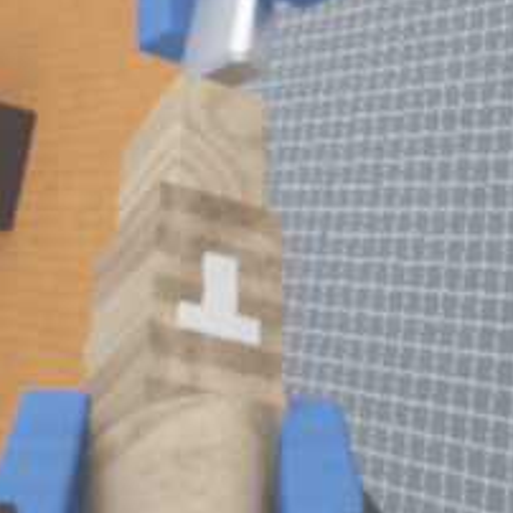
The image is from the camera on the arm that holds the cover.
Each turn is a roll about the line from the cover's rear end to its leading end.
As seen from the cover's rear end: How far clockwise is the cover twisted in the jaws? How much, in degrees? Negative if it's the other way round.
22
